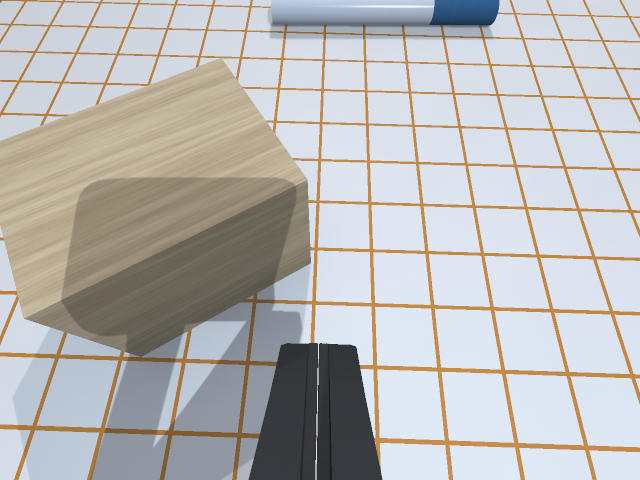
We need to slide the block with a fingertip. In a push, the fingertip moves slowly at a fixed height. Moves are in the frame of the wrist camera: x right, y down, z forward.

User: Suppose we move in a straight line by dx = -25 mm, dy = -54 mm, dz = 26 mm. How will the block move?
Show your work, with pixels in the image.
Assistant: The push goes from [318, 351] to [239, 157].
In the image, it goes mostly up.
The center of mass is at [178, 216]. Projected to the push's height, it's at [150, 176].
The push's line passes right of the center of mass.
Pushing up, right of the center of mass, turns it counterclockwise.
Answer: It slides, and turns counterclockwise by about 25° (seen from above).
